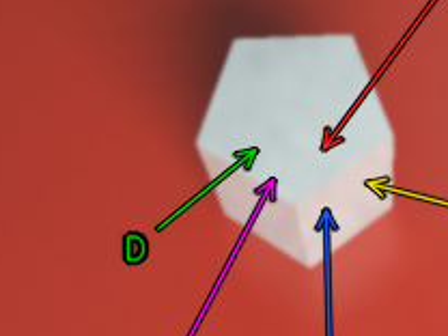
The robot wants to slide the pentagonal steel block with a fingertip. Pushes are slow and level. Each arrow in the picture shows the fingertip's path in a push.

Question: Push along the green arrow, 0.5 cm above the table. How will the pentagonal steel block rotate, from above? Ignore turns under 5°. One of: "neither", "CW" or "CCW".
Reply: CW
